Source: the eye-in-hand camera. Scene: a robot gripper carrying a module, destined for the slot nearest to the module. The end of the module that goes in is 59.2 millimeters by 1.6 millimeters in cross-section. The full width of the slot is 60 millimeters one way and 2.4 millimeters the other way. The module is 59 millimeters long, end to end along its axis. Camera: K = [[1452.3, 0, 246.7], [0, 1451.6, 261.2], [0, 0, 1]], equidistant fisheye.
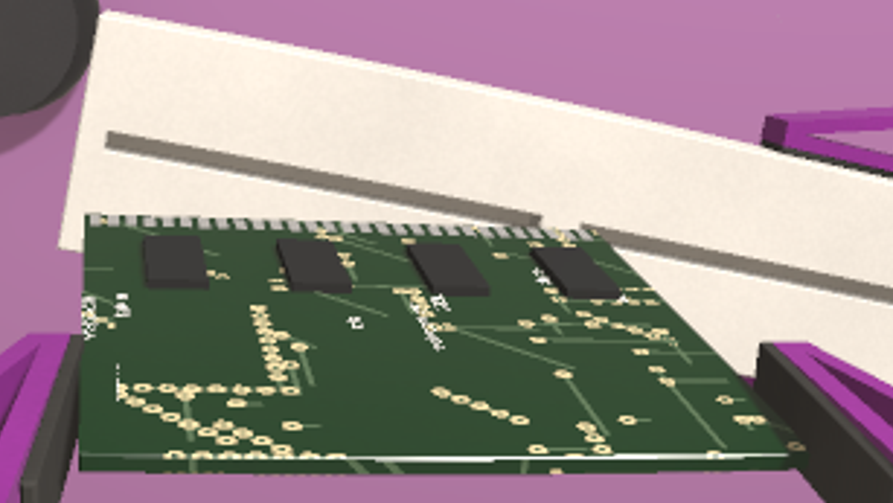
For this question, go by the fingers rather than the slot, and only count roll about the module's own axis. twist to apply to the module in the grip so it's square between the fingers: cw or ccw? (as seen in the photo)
ccw

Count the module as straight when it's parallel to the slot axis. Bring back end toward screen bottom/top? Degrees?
Toward screen top, 7.4°

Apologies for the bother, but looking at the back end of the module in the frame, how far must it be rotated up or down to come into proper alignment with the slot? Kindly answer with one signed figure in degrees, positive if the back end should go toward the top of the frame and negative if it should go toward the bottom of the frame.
+7.4°

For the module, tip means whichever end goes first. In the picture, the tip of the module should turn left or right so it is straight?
right

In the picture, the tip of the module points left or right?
left

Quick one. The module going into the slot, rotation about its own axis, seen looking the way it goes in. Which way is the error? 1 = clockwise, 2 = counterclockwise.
2

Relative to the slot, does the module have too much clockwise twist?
No.
